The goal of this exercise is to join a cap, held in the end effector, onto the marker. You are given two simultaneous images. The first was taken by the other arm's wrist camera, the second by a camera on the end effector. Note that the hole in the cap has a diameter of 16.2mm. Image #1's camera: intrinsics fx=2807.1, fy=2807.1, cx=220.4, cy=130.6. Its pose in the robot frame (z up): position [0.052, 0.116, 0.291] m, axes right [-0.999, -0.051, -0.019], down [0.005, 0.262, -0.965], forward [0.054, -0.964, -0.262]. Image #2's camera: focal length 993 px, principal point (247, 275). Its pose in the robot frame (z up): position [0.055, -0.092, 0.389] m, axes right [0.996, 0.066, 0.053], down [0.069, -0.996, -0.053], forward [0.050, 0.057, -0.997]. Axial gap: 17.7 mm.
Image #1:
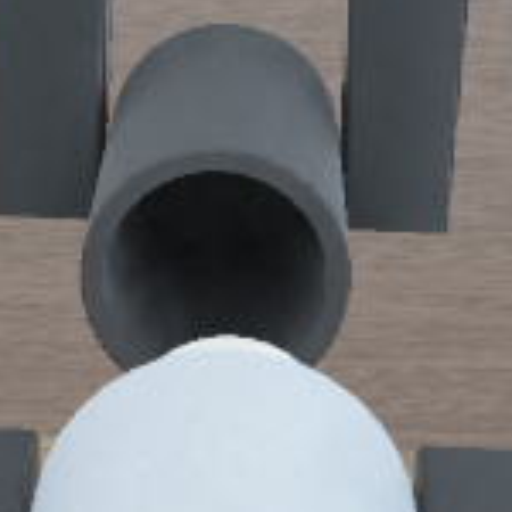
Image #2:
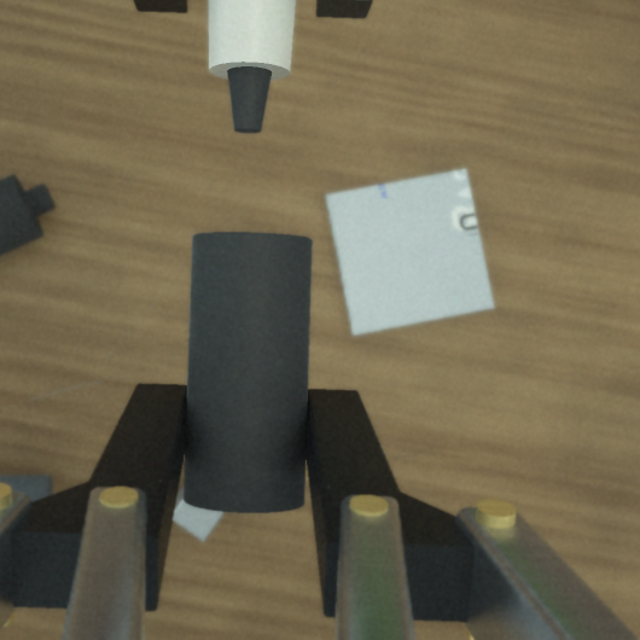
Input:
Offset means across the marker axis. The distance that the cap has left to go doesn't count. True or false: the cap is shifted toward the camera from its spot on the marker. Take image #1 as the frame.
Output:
True

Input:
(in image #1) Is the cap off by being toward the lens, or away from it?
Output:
Toward the lens, 1.8 mm.
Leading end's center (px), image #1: (215, 279)
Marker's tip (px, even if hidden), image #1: (229, 386)
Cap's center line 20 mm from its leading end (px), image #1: (220, 204)
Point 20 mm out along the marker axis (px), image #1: (233, 295)
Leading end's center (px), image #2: (252, 236)
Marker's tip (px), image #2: (247, 131)
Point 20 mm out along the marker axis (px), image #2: (243, 251)
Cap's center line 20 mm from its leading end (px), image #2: (248, 359)
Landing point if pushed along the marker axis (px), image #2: (255, 129)
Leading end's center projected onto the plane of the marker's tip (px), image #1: (210, 358)

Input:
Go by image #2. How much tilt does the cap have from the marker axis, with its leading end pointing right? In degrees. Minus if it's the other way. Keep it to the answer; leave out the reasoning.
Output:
0
